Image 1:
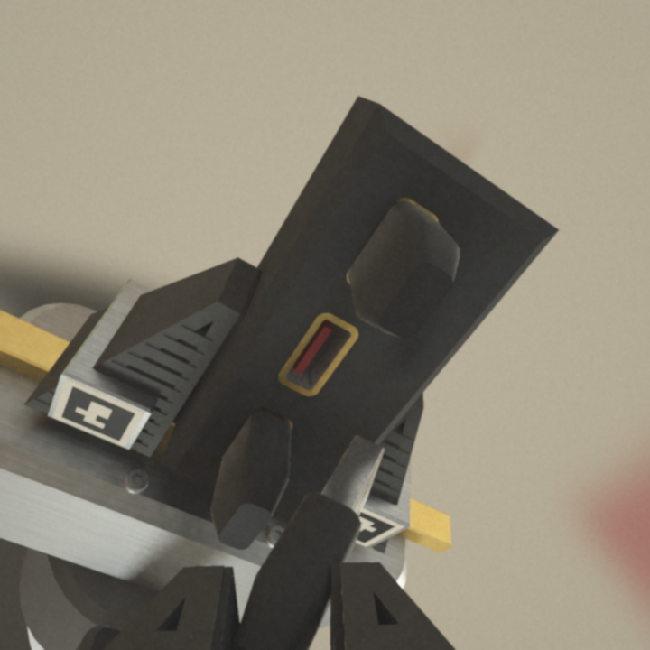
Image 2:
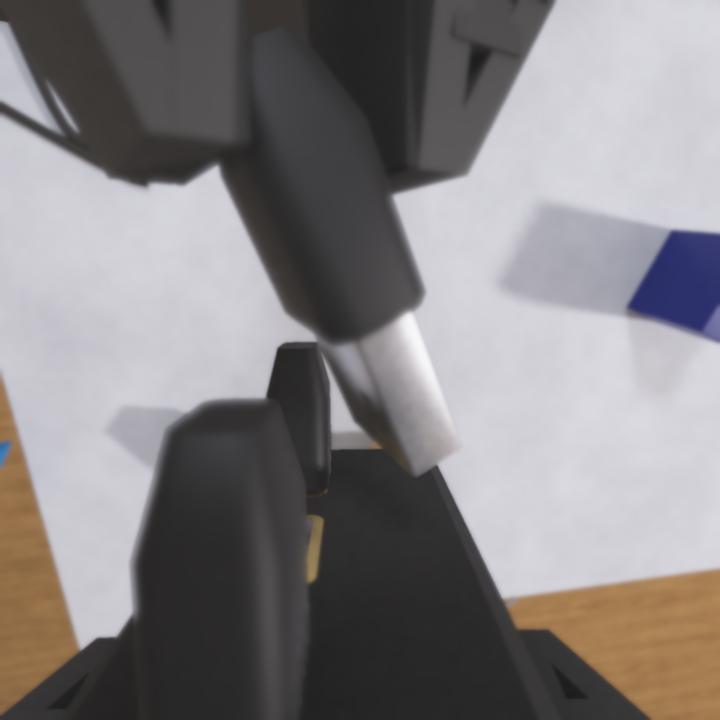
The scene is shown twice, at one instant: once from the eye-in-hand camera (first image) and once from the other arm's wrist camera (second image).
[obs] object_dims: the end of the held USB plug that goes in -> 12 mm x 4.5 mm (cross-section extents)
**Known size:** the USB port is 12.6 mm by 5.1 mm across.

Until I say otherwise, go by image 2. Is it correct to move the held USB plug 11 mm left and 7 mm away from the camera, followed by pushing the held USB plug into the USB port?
Not yet. Tilt the held USB plug's rear end 21 degrees right and 17 degrees away from the camera, pivoting on its leading end. Twist it 20 degrees clockwise, as seen from its rear end. Then make that move, and guide it straight in.

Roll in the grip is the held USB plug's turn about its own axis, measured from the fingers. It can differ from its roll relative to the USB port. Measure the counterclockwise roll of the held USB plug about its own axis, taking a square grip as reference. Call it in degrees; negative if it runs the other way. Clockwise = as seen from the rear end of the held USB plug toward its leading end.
-11

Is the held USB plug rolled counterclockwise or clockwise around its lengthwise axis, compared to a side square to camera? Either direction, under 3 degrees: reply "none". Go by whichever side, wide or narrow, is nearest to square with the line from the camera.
Counterclockwise
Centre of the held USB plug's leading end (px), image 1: (361, 467)
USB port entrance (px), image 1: (317, 356)
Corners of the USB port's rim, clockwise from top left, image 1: (324, 318), (352, 333), (310, 391), (283, 378)
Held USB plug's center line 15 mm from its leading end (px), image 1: (316, 551)
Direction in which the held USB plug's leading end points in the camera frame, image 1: [0.42, -0.45, 0.78]
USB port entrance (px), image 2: (283, 546)
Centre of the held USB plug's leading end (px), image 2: (403, 434)
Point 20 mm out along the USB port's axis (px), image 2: (276, 343)
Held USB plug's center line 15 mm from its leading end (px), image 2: (335, 271)
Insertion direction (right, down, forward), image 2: [0.01, 0.99, 0.13]
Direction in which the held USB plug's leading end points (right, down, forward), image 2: [0.36, 0.84, 0.39]
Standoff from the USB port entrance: 13 mm
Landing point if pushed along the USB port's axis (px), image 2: (403, 578)
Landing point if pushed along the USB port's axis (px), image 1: (354, 414)

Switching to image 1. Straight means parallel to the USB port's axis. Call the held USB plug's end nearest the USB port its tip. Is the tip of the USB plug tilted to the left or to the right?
The tip is tilted to the right.

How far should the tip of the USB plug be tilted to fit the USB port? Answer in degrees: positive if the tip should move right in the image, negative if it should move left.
-27°
